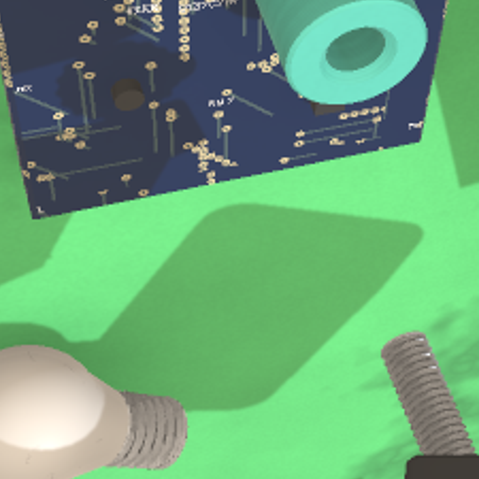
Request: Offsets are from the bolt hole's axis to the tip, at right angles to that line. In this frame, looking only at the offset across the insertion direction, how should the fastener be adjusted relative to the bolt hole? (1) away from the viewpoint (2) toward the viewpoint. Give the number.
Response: 2

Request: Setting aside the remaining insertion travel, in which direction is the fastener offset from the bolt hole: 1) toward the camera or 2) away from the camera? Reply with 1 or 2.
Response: 2

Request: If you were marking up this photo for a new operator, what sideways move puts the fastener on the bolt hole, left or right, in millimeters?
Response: Right, 7 mm

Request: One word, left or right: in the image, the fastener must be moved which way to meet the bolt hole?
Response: right

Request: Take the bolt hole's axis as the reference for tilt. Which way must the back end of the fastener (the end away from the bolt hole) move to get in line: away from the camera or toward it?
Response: Toward it

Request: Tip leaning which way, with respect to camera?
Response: Toward the camera.
